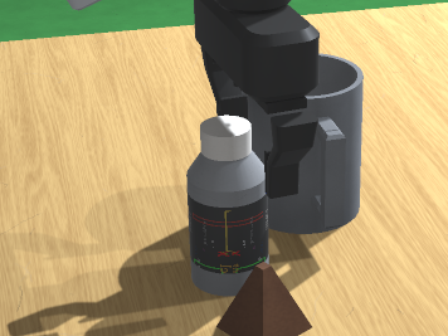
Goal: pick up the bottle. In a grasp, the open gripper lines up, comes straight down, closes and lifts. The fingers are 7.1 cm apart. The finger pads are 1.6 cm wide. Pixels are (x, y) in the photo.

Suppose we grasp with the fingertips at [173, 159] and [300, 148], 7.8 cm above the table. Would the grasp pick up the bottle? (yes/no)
yes
